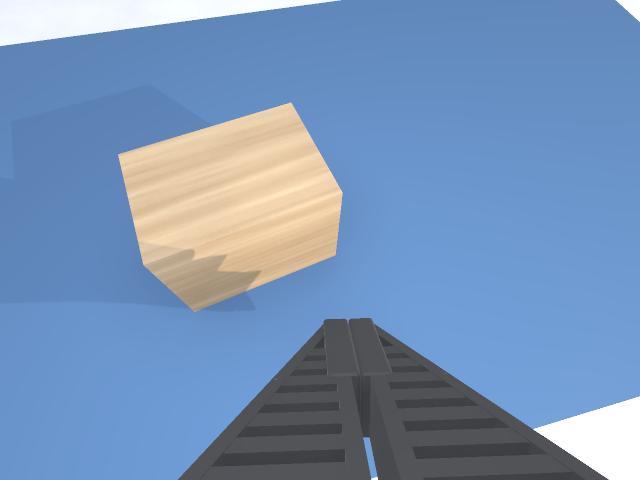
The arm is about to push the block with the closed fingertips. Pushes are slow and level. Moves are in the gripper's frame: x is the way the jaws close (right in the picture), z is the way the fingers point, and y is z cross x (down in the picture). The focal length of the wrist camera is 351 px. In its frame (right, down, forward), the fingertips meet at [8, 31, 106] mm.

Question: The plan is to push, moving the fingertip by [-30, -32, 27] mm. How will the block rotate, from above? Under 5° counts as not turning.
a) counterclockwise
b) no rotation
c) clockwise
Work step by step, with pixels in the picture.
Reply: The push goes from [347, 344] to [256, 225].
In the picture, it goes mostly up.
The center of mass is at [240, 211]. Projected to the push's height, it's at [237, 201].
The push's line passes through the center of mass.
Pushing up, through the center of mass, slides it with almost no turn.
Answer: b
